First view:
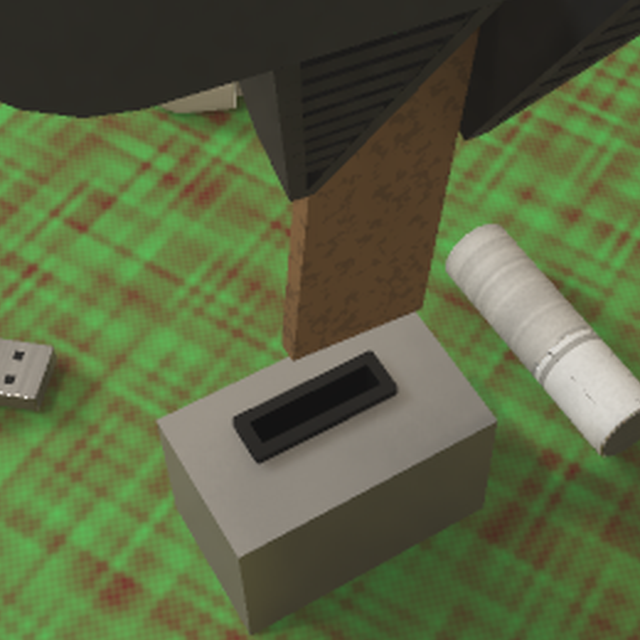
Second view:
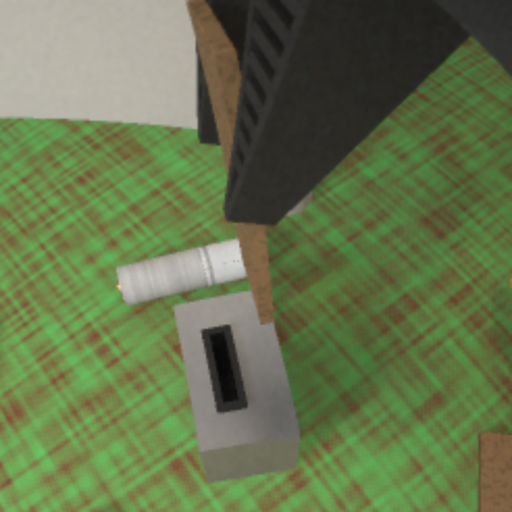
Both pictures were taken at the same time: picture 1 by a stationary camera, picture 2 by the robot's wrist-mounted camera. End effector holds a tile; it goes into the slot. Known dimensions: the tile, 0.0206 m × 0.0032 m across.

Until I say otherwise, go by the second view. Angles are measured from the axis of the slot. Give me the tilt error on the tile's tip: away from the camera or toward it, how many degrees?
Toward the camera, 6°
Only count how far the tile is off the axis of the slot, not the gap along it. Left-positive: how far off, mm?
-11.1 mm
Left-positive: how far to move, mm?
11.1 mm
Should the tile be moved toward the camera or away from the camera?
toward the camera
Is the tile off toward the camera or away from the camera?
away from the camera
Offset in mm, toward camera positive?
-1.6 mm
